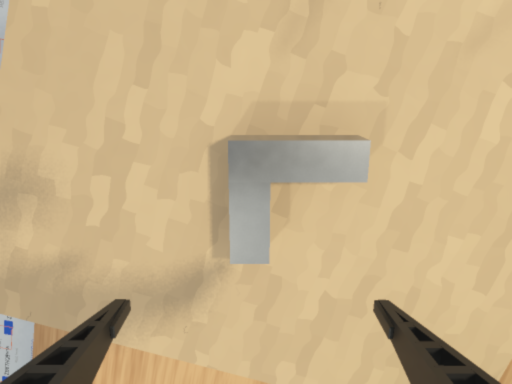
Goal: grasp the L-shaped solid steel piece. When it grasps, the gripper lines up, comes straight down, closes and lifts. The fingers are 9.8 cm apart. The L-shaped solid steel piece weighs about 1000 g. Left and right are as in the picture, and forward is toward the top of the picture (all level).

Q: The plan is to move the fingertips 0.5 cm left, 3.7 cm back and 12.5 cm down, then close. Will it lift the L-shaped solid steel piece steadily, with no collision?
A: No.
